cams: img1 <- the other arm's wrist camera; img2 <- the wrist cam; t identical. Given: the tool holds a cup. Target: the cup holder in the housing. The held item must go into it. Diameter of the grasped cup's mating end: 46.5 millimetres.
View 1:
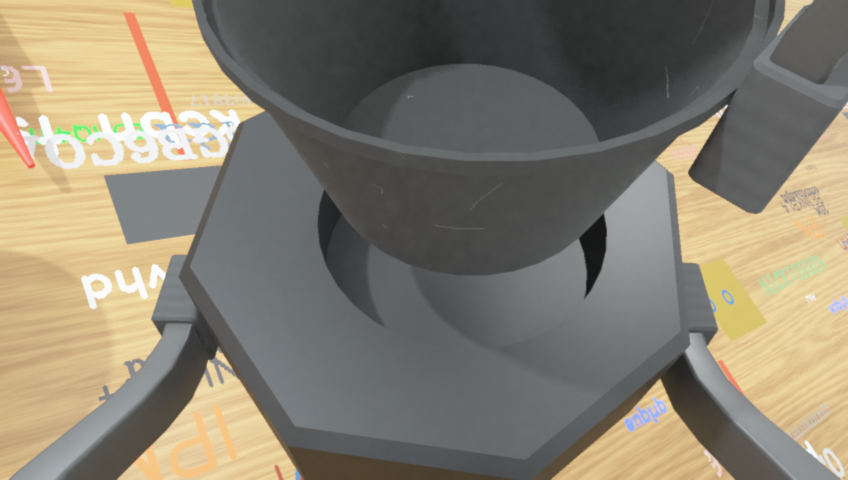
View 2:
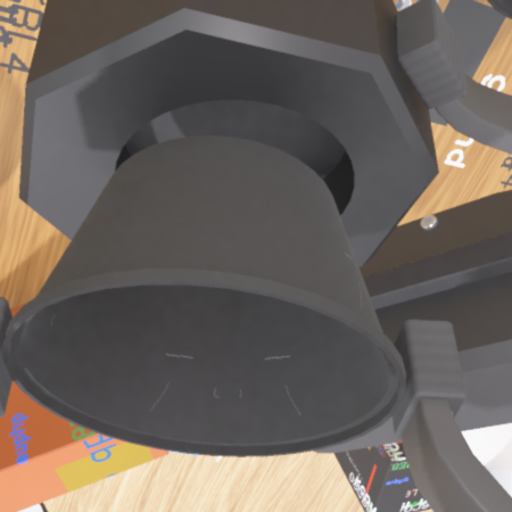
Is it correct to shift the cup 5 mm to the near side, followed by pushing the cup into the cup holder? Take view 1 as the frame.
Not yet. Tilt the cup's tail end 2° right, pivoting on its leading end. Then make that move, and guide it straight in.
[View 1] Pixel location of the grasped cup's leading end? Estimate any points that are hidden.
(467, 157)
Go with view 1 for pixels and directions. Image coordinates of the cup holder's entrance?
(462, 216)
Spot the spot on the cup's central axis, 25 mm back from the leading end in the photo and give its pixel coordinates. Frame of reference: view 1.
(475, 32)
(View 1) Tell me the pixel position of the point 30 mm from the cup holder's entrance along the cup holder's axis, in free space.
(479, 91)
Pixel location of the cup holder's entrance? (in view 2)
(233, 188)
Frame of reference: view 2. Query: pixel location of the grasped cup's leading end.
(219, 216)
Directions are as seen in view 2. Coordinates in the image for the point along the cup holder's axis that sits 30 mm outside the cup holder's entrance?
(230, 309)
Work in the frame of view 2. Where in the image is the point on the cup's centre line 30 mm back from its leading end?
(206, 348)
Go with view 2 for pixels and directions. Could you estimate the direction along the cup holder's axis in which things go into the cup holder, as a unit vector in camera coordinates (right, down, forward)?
[0.04, -0.84, 0.54]
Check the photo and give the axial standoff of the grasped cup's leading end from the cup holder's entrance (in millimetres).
11 mm
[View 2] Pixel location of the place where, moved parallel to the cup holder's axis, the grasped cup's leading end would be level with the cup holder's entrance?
(221, 176)
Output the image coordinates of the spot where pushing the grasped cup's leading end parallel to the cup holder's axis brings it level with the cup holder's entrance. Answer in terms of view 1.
(462, 195)
